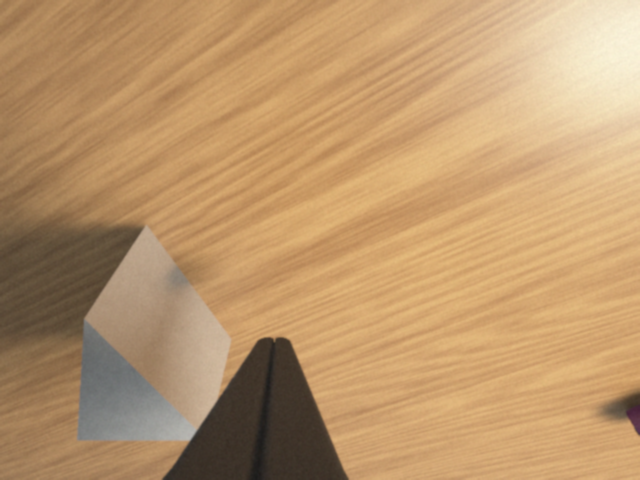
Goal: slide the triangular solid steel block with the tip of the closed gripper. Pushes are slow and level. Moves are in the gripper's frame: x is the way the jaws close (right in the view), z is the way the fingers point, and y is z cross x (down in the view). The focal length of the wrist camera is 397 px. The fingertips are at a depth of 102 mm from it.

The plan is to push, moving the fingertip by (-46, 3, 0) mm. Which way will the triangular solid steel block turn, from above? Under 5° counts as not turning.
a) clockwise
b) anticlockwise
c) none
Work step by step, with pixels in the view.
The push goes from (274, 342) to (96, 349).
In the view, it goes mostly left.
The center of mass is at (151, 350). Projected to the push's height, it's at (139, 377).
The push's line passes above the center of mass.
Pushing left, above the center of mass, turns it counterclockwise.
Answer: b

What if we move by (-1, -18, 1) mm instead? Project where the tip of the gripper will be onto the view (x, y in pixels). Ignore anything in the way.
(265, 287)
